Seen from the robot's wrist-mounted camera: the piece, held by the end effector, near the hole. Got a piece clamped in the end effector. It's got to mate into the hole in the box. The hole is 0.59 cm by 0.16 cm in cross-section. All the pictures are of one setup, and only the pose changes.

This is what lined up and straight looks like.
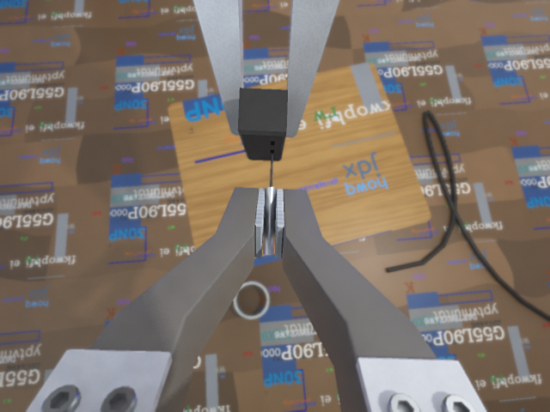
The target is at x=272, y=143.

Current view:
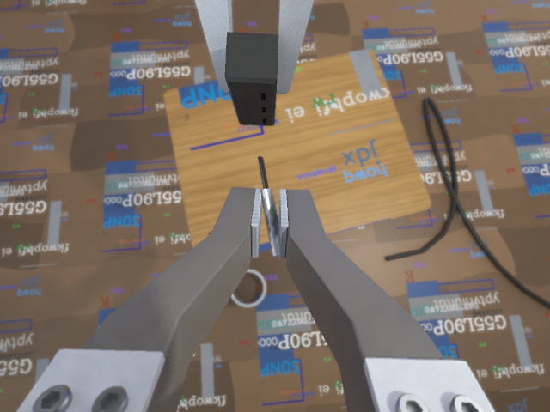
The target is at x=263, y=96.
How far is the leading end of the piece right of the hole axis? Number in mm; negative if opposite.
-0.1
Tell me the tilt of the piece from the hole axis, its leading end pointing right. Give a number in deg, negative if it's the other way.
-13
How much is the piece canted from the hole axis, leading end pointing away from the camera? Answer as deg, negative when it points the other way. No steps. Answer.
-3
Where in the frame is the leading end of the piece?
x=260, y=156
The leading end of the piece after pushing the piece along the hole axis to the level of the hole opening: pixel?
x=262, y=103
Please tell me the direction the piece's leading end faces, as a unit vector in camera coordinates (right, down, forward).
[-0.18, -0.98, -0.01]
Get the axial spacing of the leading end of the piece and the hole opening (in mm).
20.3 mm

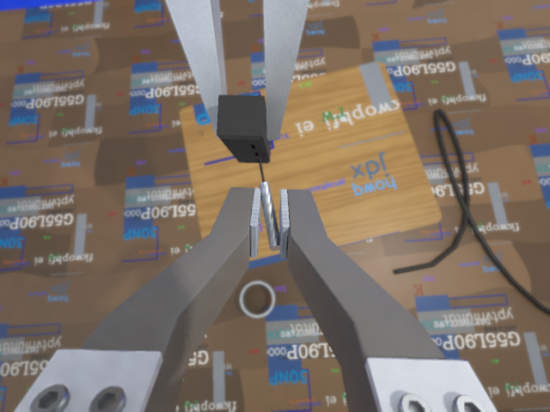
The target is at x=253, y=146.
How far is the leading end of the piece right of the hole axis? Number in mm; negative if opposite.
2.7
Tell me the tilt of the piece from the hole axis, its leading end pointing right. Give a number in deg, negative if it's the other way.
-11
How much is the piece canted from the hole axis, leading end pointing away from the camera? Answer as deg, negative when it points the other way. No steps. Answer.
19
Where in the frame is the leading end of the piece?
x=259, y=159
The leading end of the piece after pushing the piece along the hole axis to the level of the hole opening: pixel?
x=259, y=147
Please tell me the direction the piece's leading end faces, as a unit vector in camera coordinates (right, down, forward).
[-0.18, -0.92, 0.36]
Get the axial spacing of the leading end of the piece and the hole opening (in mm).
4.6 mm

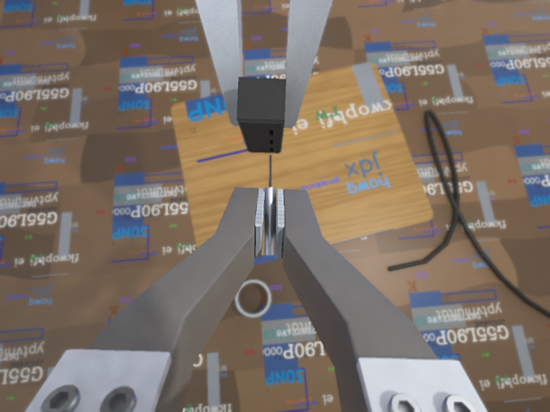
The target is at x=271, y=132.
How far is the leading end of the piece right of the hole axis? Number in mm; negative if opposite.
0.0
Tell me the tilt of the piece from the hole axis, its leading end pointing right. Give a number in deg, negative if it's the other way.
-2
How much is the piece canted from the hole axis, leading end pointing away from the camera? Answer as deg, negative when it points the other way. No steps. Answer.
-1
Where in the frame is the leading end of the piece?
x=270, y=156
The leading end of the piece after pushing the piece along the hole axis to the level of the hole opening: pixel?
x=271, y=131
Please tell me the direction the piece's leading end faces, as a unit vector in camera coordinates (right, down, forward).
[0.01, -1.00, 0.05]
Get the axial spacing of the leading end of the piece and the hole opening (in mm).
9.4 mm
